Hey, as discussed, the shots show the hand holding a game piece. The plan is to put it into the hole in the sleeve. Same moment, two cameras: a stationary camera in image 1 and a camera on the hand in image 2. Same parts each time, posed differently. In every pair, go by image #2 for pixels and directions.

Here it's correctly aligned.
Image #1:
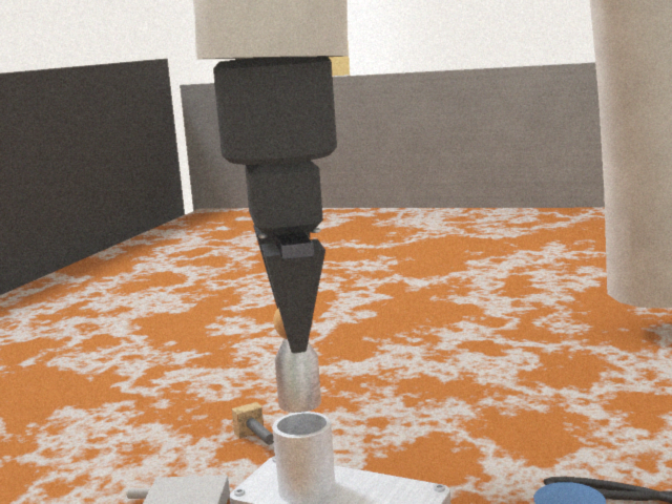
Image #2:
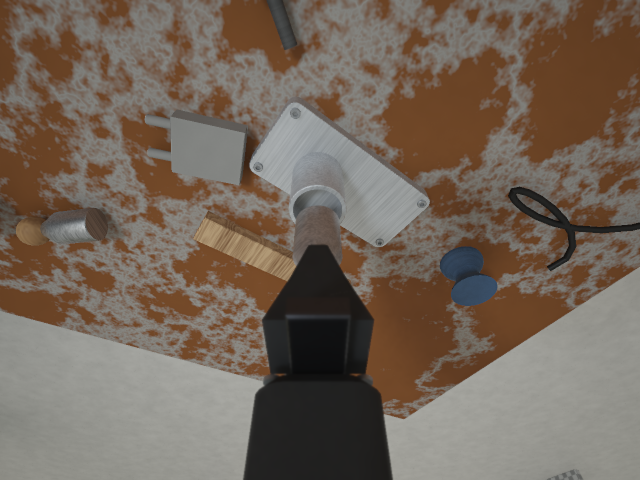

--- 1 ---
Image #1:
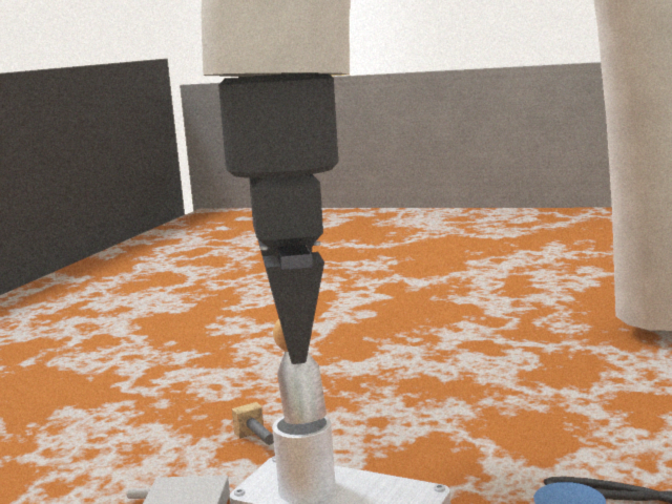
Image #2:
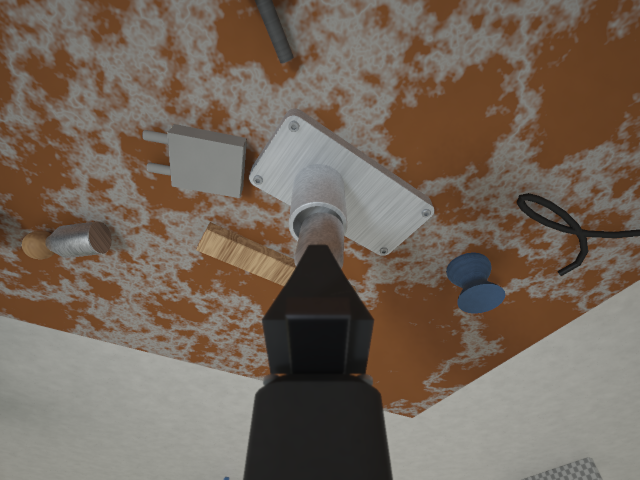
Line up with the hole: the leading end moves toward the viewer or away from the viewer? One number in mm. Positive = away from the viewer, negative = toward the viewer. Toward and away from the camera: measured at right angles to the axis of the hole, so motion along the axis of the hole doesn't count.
-0.2
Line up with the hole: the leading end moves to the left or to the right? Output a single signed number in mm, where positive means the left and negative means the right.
2.3
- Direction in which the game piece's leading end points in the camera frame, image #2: [0.07, -0.56, 0.83]

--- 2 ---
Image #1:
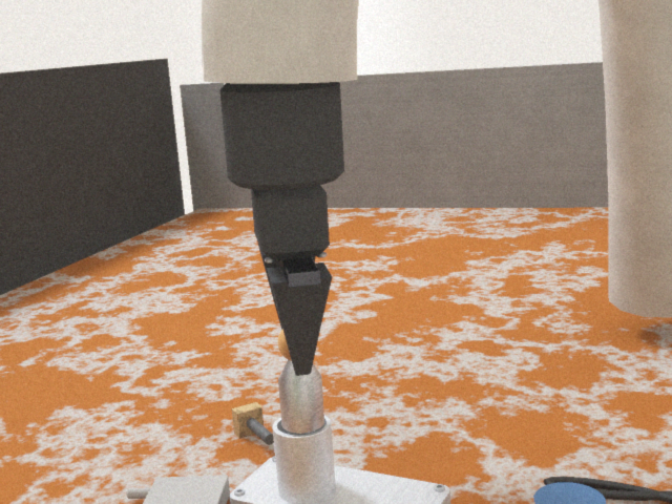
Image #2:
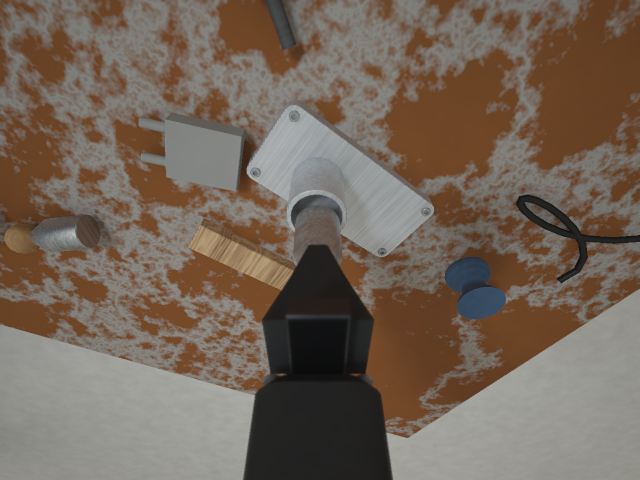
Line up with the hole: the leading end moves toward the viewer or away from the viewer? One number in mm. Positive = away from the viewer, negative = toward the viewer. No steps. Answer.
-2.8
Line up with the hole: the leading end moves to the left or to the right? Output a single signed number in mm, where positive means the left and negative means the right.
0.5
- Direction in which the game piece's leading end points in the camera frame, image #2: [0.00, -0.64, 0.77]

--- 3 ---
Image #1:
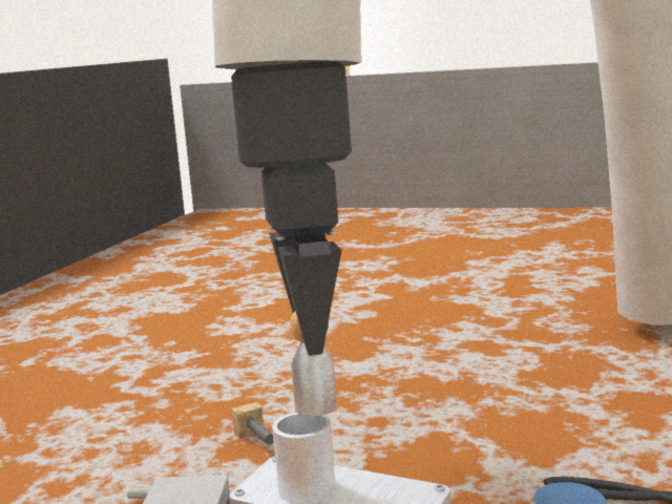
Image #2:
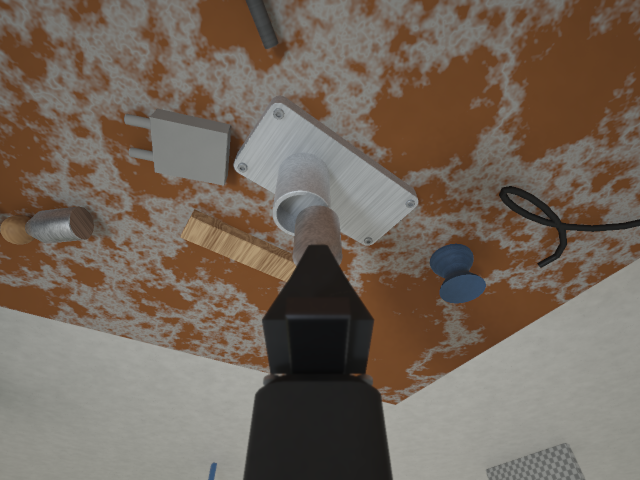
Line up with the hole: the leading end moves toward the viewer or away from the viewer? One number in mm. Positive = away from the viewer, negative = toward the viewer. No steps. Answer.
1.0
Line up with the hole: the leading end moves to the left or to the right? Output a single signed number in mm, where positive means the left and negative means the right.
8.2
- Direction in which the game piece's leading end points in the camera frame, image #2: [0.00, -0.64, 0.77]

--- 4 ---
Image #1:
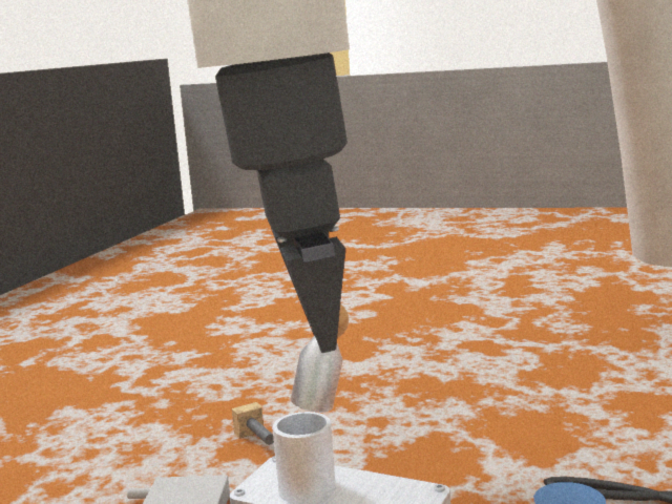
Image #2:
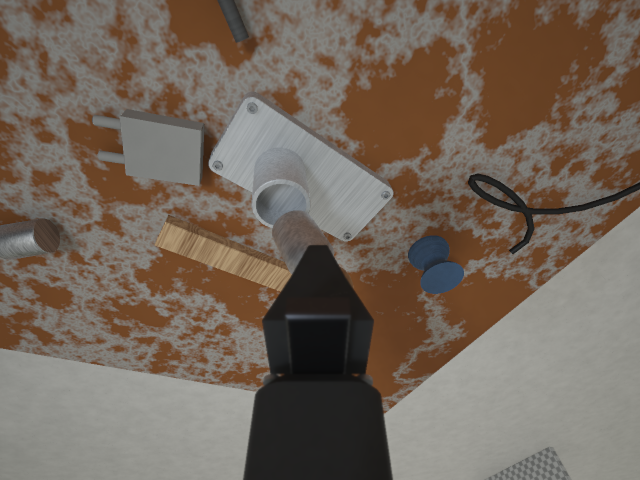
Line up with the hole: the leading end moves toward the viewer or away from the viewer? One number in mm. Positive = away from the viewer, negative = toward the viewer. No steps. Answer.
-5.8
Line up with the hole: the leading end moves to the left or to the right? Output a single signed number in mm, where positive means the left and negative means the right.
5.2
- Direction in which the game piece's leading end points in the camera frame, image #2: [-0.37, -0.56, 0.74]

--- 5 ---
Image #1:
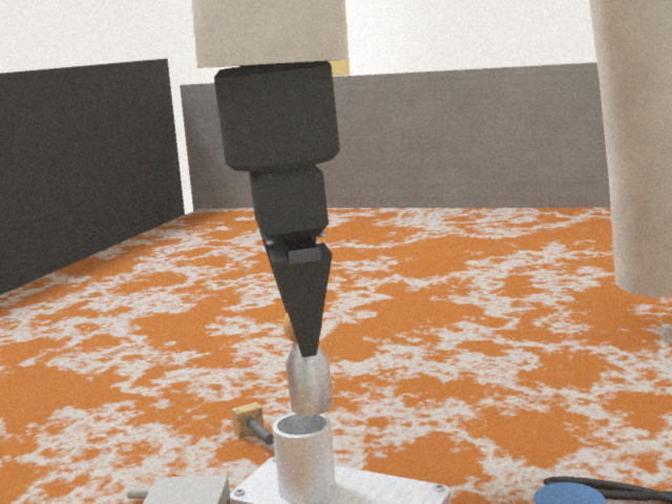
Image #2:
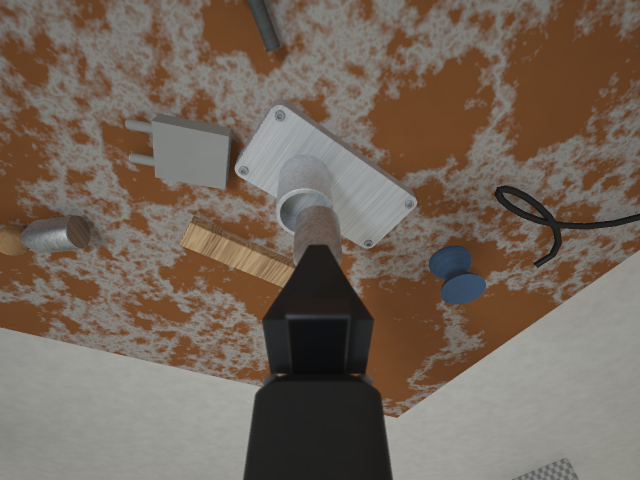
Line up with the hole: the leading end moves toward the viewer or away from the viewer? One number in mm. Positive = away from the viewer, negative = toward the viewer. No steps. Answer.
0.1
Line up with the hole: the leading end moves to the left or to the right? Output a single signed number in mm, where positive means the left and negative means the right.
6.3
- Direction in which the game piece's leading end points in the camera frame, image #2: [0.00, -0.64, 0.77]
